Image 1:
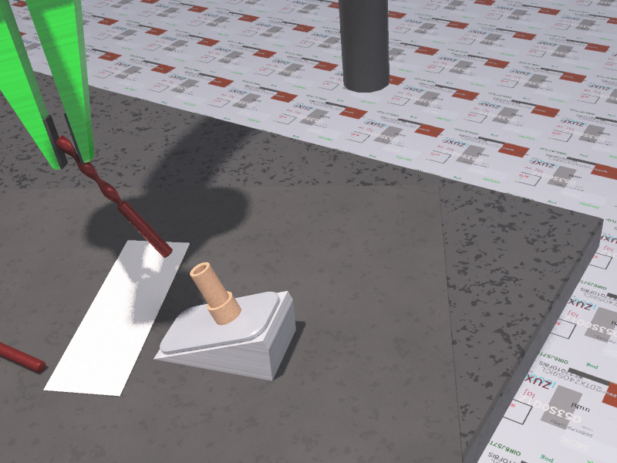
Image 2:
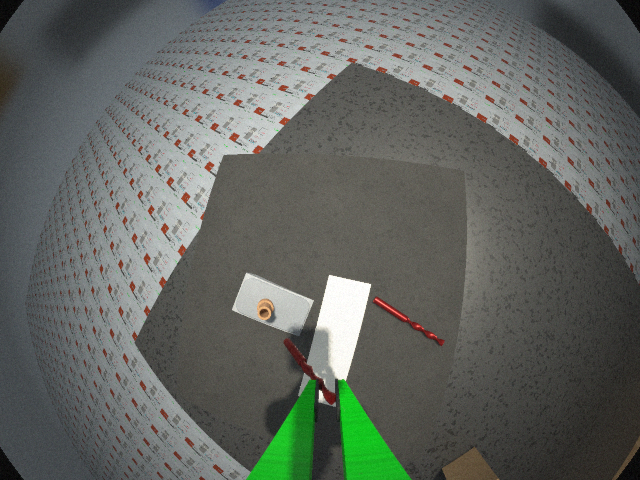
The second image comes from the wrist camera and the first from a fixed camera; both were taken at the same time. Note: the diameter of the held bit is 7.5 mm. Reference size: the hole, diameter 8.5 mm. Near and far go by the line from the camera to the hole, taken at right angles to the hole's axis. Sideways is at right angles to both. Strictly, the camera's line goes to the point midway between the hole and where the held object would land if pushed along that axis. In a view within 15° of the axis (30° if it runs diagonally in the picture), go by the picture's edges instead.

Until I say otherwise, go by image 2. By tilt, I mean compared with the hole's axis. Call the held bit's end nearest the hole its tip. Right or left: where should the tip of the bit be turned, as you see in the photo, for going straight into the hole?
right

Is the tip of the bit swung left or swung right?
It's swung left.

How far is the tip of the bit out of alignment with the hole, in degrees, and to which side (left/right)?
13.5 degrees, left

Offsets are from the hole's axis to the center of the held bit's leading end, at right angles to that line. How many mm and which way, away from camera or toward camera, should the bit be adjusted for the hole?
26.1 mm toward the camera.

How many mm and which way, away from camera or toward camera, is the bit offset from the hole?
26.1 mm away from the camera.

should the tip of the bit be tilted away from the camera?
yes

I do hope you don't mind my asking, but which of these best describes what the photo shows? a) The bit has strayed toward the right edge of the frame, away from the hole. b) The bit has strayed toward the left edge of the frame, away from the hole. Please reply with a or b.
a
